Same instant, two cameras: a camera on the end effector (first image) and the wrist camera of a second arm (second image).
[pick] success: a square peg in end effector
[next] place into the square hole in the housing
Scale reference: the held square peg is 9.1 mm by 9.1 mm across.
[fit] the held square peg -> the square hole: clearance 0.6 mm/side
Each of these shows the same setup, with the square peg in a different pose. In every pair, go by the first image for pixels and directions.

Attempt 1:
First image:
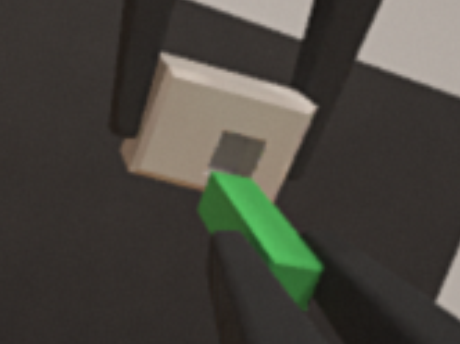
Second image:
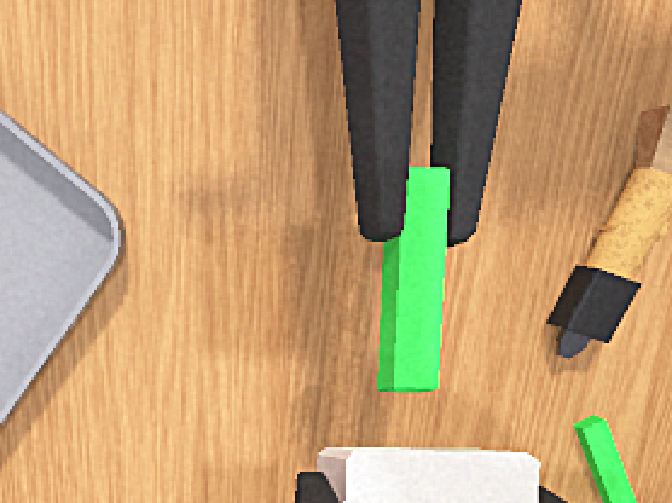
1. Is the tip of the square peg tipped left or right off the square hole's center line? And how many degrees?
0.0 degrees
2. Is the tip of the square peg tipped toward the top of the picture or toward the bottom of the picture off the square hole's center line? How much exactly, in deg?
0.0 degrees
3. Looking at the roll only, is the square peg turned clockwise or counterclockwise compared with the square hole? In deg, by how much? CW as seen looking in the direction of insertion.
4.0 degrees counterclockwise
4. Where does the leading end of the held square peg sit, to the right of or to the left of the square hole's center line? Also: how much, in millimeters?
5.1 mm left
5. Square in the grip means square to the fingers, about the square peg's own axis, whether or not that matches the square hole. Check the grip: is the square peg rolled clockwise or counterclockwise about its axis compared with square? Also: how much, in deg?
11.0 degrees clockwise
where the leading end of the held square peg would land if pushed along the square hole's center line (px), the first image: [211, 175]

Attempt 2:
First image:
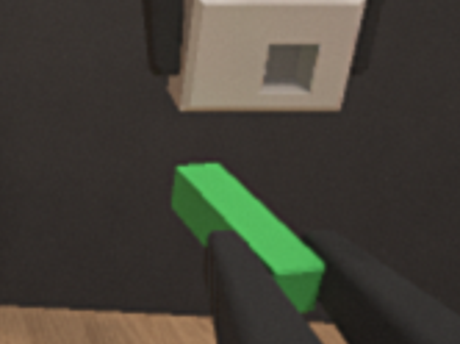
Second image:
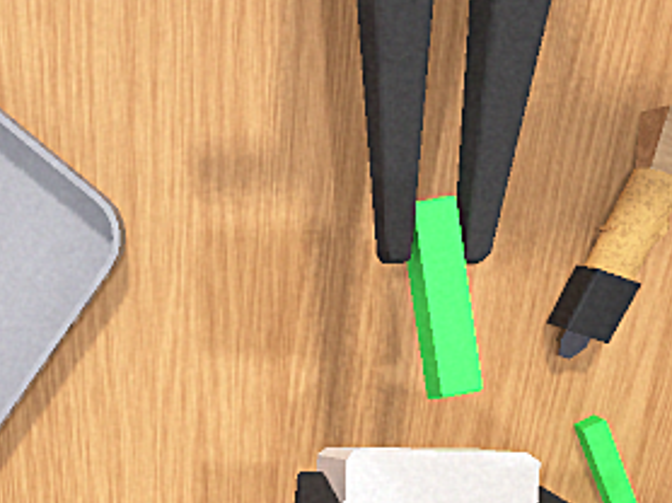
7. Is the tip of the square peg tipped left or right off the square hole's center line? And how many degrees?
11.5 degrees left
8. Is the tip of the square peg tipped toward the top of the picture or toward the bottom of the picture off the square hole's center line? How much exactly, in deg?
0.4 degrees up
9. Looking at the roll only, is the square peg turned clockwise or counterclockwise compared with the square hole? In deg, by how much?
0.1 degrees clockwise
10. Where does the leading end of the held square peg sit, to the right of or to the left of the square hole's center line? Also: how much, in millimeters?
19.9 mm left
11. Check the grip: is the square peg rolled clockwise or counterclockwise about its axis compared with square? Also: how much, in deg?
0.0 degrees
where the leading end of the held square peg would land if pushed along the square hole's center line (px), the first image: [182, 161]

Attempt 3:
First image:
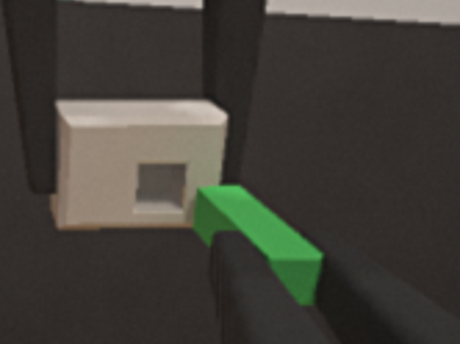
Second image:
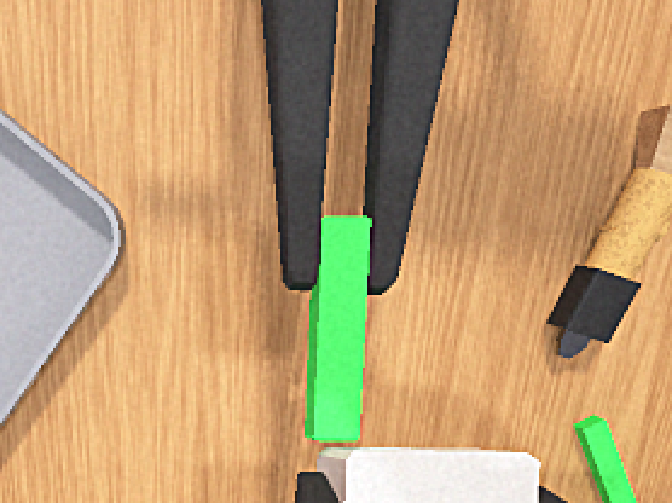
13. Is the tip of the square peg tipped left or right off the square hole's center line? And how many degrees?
0.1 degrees right
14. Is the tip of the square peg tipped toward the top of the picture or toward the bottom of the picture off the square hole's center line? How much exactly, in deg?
2.1 degrees down
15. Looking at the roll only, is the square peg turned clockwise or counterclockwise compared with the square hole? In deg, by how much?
0.3 degrees counterclockwise
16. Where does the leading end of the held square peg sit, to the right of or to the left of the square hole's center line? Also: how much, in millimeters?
11.5 mm right
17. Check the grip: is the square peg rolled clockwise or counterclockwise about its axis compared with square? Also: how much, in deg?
0.2 degrees counterclockwise
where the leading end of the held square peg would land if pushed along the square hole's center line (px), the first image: [212, 203]

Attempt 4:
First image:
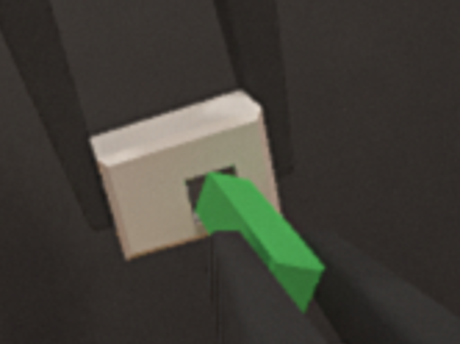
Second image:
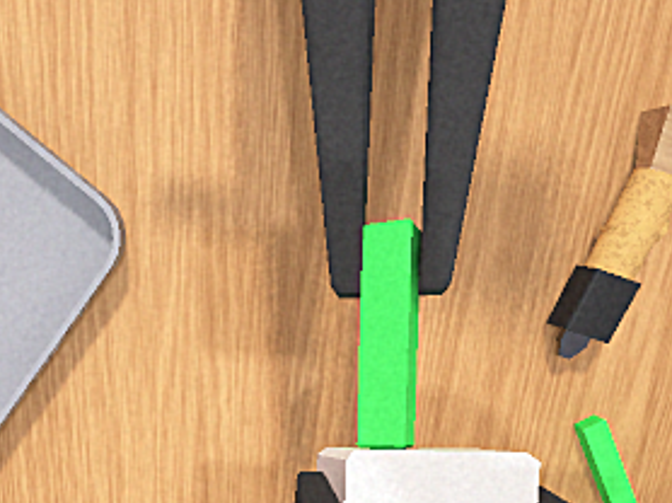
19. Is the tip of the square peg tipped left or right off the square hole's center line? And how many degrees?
0.9 degrees left
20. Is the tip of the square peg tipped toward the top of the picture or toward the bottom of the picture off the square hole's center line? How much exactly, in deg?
0.3 degrees down
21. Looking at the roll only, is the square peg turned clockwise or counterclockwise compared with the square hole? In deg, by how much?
30.1 degrees clockwise
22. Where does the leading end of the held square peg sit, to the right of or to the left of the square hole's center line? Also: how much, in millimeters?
1.4 mm right
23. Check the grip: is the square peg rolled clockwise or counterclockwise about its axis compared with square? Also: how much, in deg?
11.5 degrees clockwise
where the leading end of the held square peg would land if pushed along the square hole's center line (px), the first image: [221, 194]
